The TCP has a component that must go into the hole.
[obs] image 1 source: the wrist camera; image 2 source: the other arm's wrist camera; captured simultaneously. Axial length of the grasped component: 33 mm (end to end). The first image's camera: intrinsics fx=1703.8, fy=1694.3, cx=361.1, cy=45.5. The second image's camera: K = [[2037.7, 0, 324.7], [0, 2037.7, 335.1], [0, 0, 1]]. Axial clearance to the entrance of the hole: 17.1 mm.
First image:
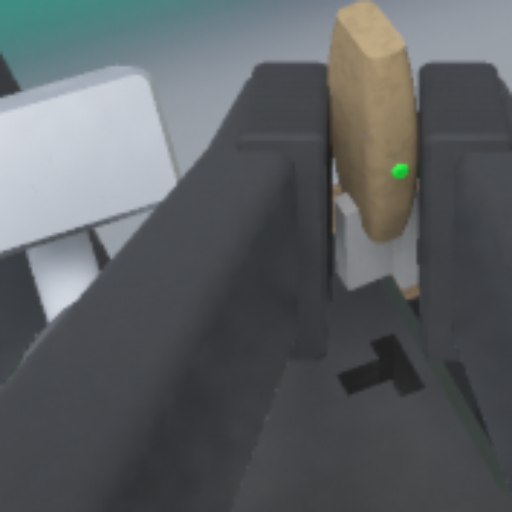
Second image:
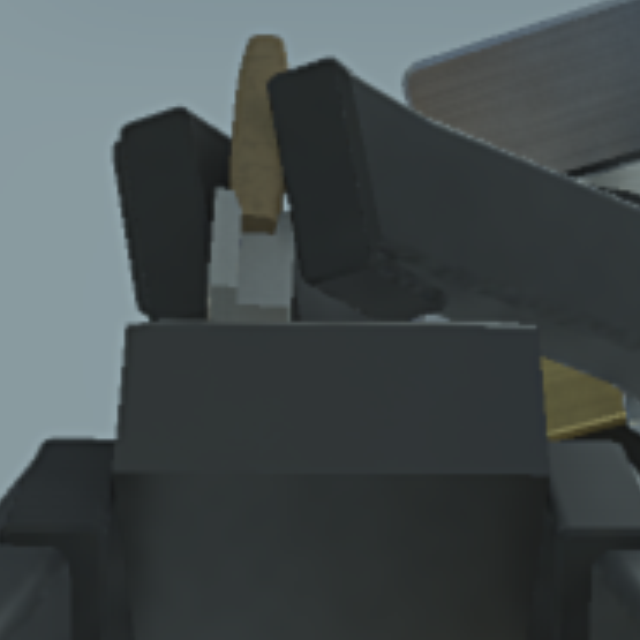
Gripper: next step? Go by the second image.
Twist the component 3.0° clockwise, as seen from its back end. Then slide it straight in.
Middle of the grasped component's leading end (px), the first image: [375, 269]
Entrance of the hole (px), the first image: [376, 372]
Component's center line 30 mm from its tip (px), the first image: [371, 51]
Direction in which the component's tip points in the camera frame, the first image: [0.02, 0.72, 0.69]
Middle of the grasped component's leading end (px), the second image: [249, 313]
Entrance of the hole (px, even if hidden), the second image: [241, 470]
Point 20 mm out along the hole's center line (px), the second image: [248, 289]
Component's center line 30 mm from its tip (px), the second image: [264, 80]
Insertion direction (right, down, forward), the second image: [-0.01, 0.76, -0.64]
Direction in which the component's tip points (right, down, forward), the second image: [-0.02, 0.76, -0.64]
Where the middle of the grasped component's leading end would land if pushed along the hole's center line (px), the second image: [242, 469]
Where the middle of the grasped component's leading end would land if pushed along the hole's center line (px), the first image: [374, 372]

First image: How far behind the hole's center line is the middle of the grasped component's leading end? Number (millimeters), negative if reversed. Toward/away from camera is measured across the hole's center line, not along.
0.0
